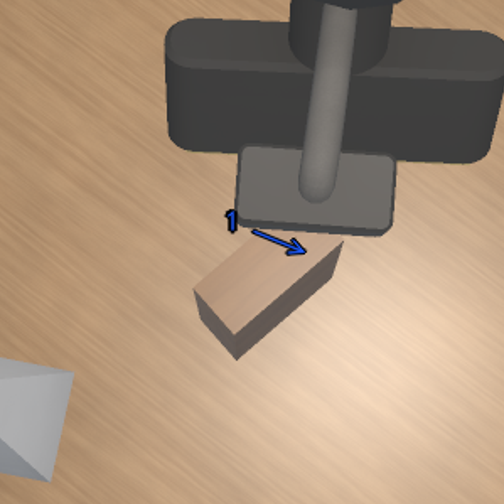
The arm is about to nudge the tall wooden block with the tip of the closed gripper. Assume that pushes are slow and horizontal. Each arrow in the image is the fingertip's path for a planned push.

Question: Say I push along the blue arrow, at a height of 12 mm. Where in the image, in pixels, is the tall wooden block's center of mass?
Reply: (267, 282)

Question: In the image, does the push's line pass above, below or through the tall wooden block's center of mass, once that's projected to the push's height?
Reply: Above it

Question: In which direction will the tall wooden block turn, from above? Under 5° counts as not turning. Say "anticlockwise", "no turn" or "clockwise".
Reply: clockwise
